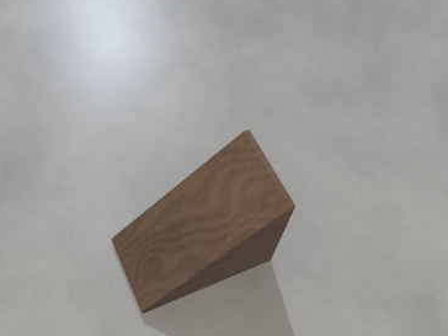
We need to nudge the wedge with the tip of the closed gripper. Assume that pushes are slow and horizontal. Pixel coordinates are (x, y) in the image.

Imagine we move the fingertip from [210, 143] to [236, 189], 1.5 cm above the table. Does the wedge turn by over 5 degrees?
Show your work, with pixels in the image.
In the image, it goes mostly down.
The center of mass is at [212, 226].
The push's line passes right of the center of mass.
Pushing down, right of the center of mass, turns it clockwise.
Answer: Yes
